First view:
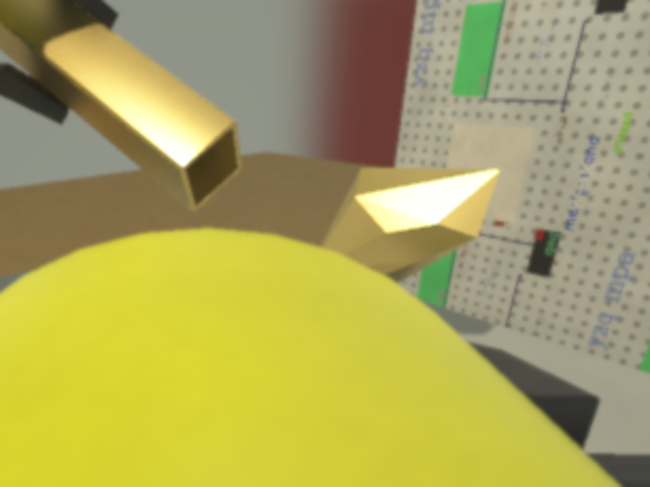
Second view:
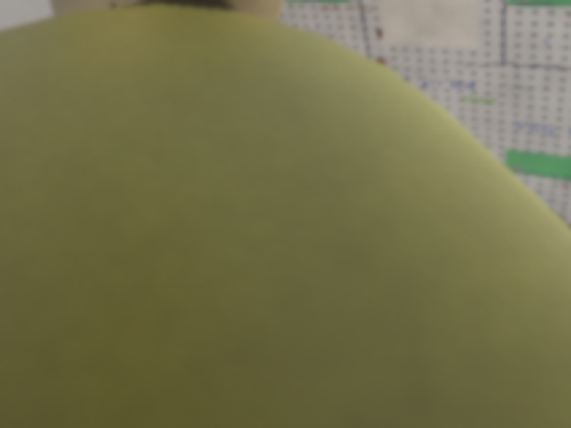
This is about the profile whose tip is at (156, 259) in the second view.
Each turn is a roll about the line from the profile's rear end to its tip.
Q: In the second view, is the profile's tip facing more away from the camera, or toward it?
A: Away
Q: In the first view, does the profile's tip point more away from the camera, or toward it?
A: Toward
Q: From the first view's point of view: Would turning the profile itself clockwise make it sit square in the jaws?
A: No
